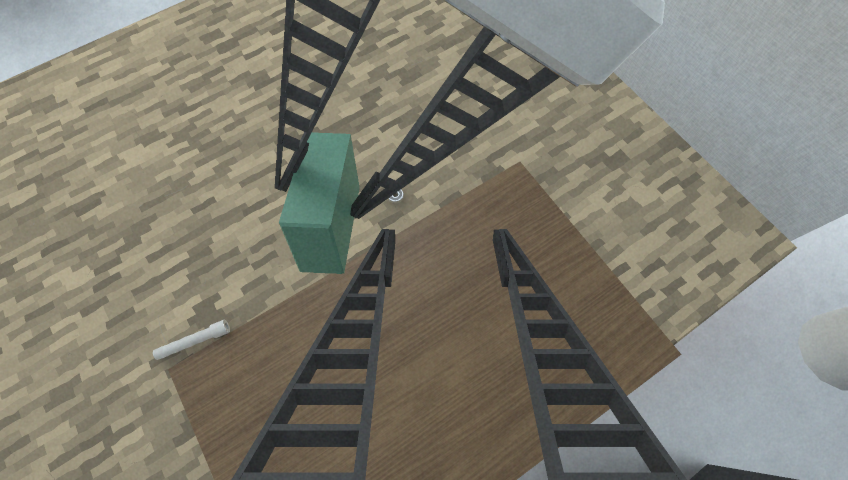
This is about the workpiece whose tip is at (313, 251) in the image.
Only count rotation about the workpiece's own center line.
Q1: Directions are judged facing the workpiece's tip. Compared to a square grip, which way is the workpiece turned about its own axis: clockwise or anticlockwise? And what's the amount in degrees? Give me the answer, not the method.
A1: anticlockwise, 31.6 deg
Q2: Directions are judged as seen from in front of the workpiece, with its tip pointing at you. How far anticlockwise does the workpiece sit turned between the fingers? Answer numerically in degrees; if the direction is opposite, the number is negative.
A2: +31.6
